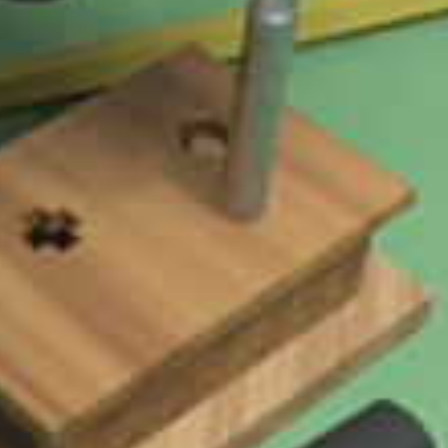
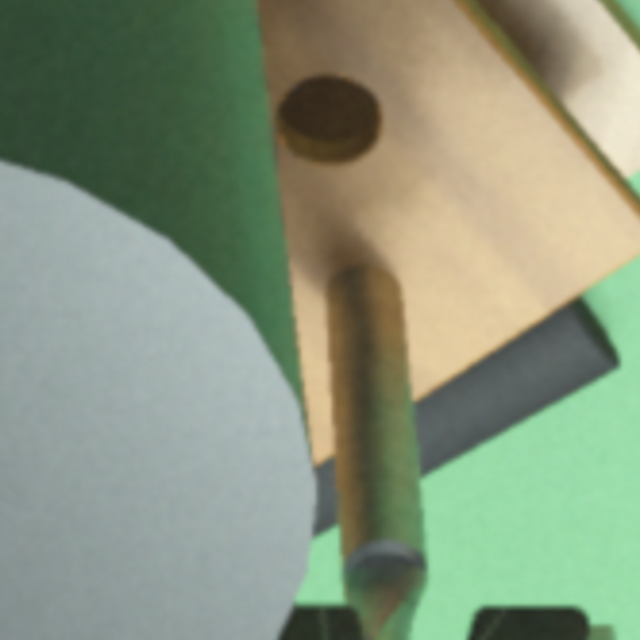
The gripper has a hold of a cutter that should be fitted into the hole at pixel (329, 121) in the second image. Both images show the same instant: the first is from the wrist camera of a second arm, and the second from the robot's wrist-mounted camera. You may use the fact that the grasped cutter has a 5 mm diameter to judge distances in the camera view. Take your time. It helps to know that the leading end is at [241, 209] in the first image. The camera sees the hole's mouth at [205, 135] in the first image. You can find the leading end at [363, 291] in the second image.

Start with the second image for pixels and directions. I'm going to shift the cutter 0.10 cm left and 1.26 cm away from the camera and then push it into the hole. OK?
No. That move goes the wrong way. Swing the cutter's tail end 3 degrees towards the camera, pivoting on its leading end. Shift the cutter 0.10 cm left and 1.26 cm towards the camera. Then guide it straight in.
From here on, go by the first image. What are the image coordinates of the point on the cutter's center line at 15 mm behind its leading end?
[258, 106]
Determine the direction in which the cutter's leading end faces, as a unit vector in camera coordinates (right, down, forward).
[0.02, 0.72, 0.70]
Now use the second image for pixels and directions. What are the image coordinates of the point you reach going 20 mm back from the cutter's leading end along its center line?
[378, 484]
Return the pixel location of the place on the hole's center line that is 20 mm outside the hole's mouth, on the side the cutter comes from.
[347, 294]
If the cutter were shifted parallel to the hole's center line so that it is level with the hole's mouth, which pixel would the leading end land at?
[363, 289]
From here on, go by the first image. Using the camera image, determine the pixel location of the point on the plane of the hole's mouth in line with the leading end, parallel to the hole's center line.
[241, 211]
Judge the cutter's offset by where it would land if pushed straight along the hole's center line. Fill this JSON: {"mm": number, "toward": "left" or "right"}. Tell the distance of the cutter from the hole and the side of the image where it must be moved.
{"mm": 5.0, "toward": "left"}
